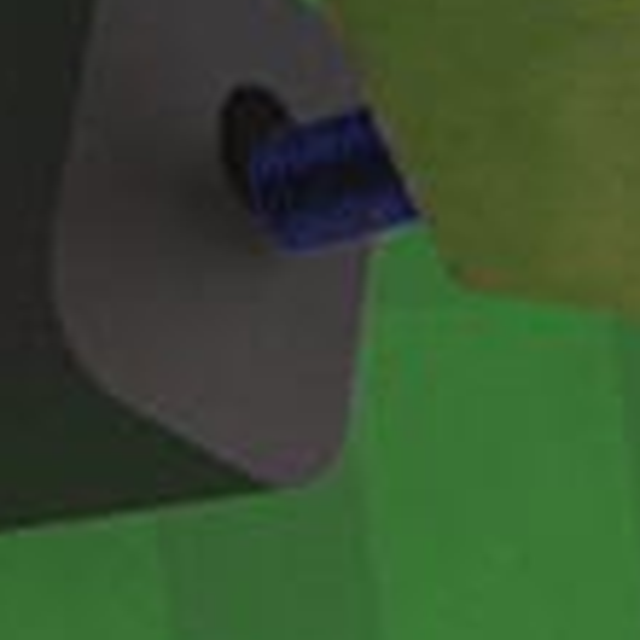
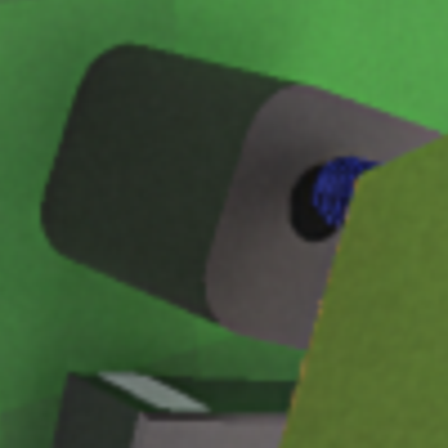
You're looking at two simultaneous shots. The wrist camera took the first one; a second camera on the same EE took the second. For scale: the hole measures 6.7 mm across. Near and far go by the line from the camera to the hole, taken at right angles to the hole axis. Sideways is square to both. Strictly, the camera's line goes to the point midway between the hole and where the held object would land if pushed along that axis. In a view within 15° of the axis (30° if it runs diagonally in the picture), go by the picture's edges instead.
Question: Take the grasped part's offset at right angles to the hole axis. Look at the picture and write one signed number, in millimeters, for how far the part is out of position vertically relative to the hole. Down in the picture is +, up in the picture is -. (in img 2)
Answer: -2 mm
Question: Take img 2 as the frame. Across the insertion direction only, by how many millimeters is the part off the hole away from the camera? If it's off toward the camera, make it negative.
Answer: +2 mm
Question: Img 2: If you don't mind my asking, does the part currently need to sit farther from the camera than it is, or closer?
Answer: closer
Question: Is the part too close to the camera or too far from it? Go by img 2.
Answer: Too far
